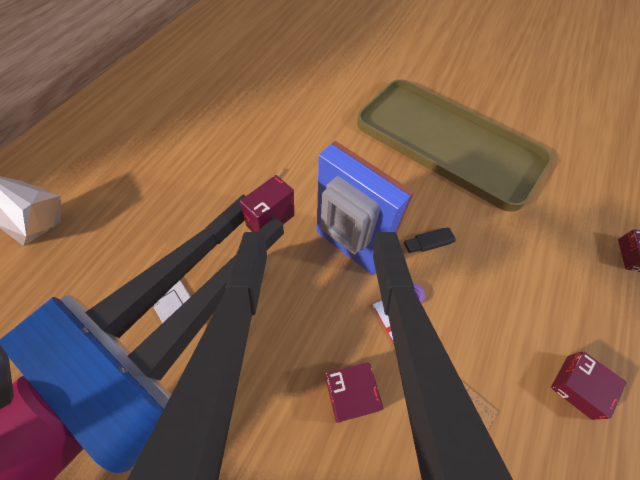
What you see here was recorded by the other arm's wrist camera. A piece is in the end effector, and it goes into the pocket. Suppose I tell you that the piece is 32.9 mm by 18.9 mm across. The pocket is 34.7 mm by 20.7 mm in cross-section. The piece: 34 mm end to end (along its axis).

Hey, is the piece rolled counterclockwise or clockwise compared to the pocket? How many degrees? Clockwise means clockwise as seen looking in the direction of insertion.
Clockwise, 1°
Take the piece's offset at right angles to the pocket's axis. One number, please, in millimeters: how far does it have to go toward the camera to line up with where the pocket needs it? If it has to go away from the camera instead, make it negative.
+13.5 mm
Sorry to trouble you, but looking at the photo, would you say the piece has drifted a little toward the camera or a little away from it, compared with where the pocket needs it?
away
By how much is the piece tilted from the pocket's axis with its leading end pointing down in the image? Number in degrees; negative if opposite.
+3
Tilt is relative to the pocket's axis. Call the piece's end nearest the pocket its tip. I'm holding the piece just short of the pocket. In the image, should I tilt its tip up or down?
Up
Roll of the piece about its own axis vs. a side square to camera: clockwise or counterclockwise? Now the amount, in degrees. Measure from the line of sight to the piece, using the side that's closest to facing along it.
Counterclockwise, 29°
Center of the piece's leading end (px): [286, 195]
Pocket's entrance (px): [339, 225]
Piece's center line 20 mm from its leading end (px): [265, 211]
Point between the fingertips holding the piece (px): [263, 213]
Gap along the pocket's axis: 10.0 mm
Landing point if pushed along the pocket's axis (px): [295, 187]
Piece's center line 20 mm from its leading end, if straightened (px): [266, 212]
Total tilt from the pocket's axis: 3°
